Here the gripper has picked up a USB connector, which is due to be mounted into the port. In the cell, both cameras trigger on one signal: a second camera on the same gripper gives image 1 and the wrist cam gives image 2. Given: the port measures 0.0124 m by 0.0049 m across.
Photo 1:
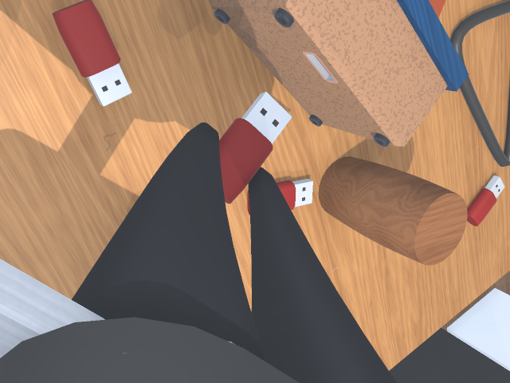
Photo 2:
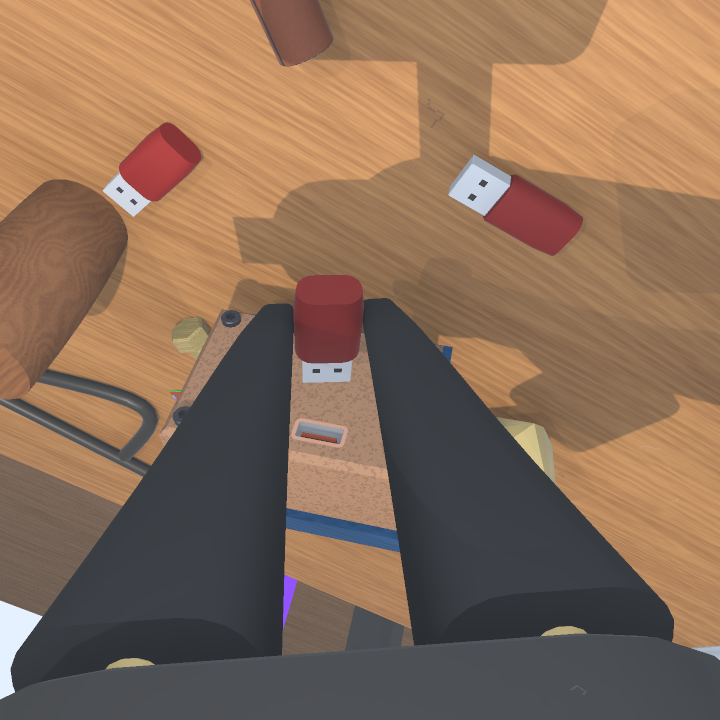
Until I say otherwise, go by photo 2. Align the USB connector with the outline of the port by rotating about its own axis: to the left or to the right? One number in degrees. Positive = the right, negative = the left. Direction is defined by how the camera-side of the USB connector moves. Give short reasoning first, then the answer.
Across its tip, its midline runs from (302, 375) to (349, 374)
Matched to the port, that would run from (303, 369) to (349, 380)
So it's rolled about 17° to the right
Answer: -17
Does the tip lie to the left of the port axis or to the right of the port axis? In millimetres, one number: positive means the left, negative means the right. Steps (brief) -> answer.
Tip at (326, 375), port at (319, 432)
Gap along the axis ≈ 16.7 mm
Pushed straight in, it lands at (328, 413)
Its miss has a component of 9.7 px to the right
Scale that way ≈ 3.72 px/mm
Offset = 9.7 / 3.72 = 2.6 mm
Answer: -2.6
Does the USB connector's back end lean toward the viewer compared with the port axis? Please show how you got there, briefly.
Tip at (326, 375)
30 mm back along its center line: (328, 303)
If it were straight, that would be at (321, 288)
The difference has a component of 13.9 px toward the viewer
At about 3.21 px/mm, that's 13.9 / 3.21 = 4.3 mm
Its back end leans asin(4.3 / 30) = 8° that way, so its tip points away from the viewer
Answer: yes
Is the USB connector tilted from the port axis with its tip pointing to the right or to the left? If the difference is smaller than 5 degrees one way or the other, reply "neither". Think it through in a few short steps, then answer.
Tip at (326, 375)
30 mm back along its center line: (328, 303)
If it were straight, that would be at (321, 288)
The difference has a component of 6.1 px to the right
At about 4.6 px/mm, that's 6.1 / 4.6 = 1.3 mm
Its back end leans asin(1.3 / 30) = 2° that way, so its tip points to the left
Answer: neither
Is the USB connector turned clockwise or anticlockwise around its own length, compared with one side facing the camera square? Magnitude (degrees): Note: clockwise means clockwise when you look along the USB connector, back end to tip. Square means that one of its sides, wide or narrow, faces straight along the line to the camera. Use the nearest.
anticlockwise, 4 degrees
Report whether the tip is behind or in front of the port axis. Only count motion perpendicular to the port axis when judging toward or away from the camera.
behind
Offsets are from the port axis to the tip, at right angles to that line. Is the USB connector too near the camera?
No
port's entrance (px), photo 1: (320, 67)
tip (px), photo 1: (276, 104)
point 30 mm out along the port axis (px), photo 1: (264, 143)
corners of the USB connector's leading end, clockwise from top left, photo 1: (260, 93), (266, 91), (292, 116), (286, 118)
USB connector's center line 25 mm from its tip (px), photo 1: (231, 165)
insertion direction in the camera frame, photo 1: [0.59, -0.80, 0.08]
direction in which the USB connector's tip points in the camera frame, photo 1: [0.57, -0.79, 0.23]
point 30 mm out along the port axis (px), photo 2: (314, 359)
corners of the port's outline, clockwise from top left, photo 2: (299, 421), (344, 429), (340, 444), (294, 435)
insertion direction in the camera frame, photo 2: [0.00, 0.65, 0.76]
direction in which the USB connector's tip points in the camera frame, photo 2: [-0.06, 0.53, 0.84]
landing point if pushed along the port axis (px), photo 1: (306, 64)
